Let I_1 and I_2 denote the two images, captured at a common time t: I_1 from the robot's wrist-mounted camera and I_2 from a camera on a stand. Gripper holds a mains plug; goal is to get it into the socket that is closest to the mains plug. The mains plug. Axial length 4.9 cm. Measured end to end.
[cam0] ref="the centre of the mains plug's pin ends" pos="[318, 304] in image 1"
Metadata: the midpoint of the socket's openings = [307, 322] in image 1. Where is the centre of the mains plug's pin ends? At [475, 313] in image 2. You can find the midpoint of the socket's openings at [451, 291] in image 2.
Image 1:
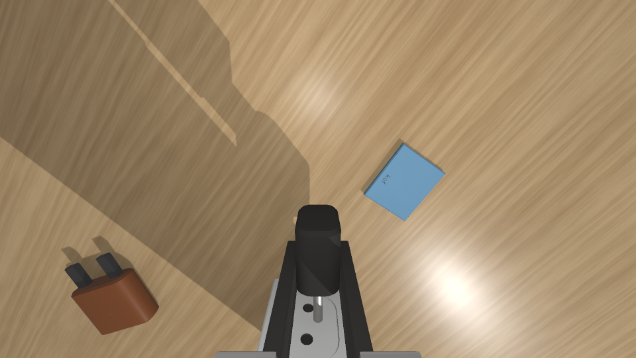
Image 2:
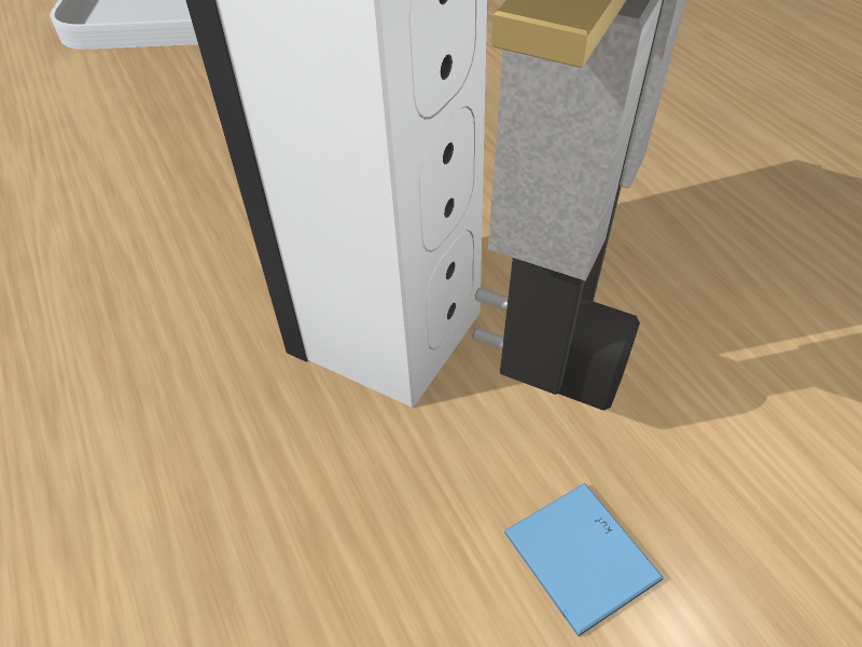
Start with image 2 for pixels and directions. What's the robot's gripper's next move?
Swing the mains plug's tail end 4° toward the viewer, pivoting on its tip. Shift the mains plug 4 mm toward the top of the picture and 3 mm away from the viewer. Then push it straight in.
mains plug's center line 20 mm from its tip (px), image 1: [318, 270]
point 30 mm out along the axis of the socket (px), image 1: [311, 274]
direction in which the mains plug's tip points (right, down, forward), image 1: [0.00, 0.96, 0.27]
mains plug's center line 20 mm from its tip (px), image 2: [534, 334]
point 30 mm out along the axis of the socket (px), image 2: [534, 323]
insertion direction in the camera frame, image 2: [-0.87, -0.35, 0.35]
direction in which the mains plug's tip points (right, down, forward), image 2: [-0.90, -0.33, 0.28]
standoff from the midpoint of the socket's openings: 12 mm
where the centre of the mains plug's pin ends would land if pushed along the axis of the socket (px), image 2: [444, 301]
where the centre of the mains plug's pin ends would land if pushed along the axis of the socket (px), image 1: [316, 322]
